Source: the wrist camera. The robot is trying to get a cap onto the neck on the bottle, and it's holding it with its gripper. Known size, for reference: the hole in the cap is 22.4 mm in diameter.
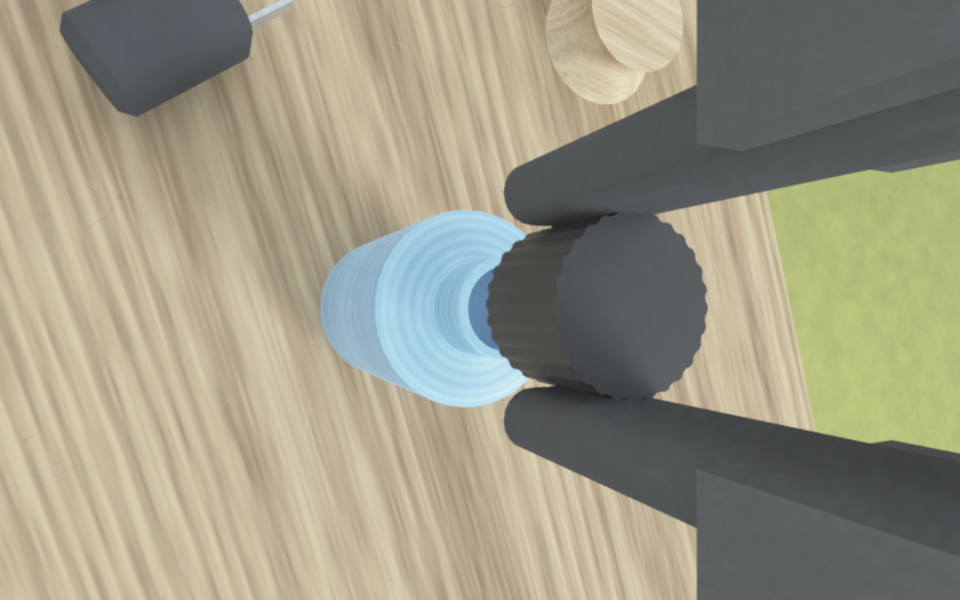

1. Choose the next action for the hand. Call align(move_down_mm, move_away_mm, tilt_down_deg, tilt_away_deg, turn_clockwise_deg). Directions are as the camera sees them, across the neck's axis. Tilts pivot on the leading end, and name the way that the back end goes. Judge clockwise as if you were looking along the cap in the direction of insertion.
align(0.5, 0.1, 0, 0, 0)
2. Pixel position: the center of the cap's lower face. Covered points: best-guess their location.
[556, 306]
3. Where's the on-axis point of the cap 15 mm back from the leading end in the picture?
[610, 306]
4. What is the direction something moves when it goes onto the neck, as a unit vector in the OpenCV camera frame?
[-0.41, 0.00, 0.91]
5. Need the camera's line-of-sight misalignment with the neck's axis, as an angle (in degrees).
27 degrees
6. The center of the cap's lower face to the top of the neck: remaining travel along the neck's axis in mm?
18.5 mm
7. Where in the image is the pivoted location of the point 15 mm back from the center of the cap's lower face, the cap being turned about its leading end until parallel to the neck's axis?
[610, 306]
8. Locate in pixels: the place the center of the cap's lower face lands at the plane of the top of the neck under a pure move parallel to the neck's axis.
[506, 306]
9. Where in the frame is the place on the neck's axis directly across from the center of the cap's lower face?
[556, 309]
